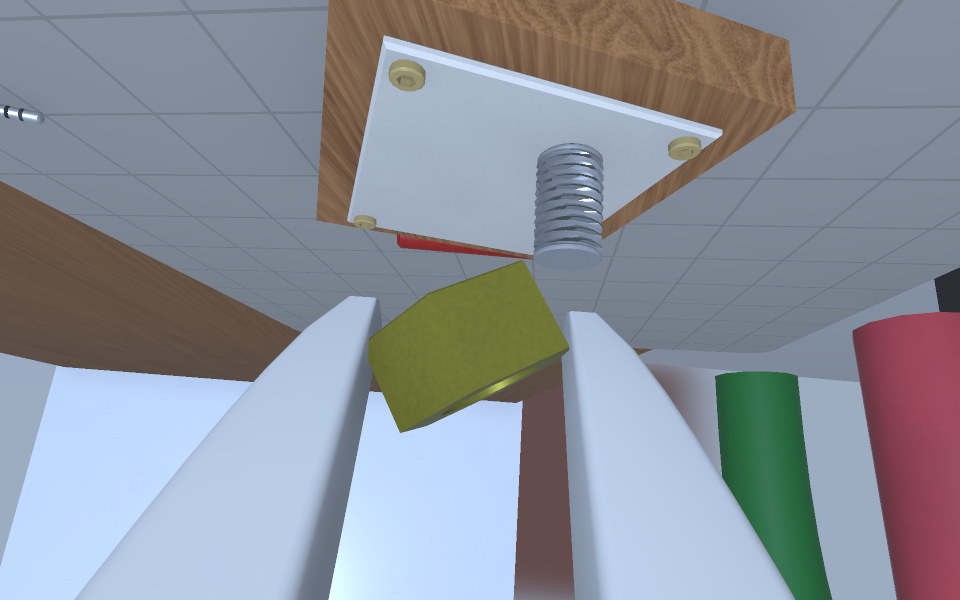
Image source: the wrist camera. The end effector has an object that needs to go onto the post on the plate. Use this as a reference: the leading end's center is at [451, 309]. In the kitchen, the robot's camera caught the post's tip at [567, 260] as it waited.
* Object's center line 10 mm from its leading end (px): [480, 368]
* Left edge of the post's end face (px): [535, 258]
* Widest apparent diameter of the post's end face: 65 px
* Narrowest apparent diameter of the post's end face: 22 px
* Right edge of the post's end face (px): [599, 261]
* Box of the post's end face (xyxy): [535, 248, 599, 270]
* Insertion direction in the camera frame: [0.07, -0.96, 0.27]
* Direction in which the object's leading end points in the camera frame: [-0.44, -0.87, 0.21]
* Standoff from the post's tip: 22.2 mm
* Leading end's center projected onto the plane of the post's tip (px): [462, 178]
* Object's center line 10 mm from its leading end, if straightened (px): [446, 374]

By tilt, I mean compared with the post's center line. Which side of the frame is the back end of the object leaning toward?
Right

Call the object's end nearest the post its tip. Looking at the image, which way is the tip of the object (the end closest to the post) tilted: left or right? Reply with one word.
left

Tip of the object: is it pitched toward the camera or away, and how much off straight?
Toward, 3.8°

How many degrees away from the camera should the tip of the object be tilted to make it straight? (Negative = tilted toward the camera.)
3.8°

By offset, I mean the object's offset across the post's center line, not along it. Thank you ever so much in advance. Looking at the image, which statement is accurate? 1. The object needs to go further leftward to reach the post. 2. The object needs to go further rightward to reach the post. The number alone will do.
2

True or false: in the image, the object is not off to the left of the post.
False

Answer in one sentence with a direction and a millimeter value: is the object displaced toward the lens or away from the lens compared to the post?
It is displaced 36.3 mm toward the lens.

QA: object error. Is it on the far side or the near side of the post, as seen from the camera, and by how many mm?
Near side, 36.3 mm
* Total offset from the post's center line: 41.7 mm
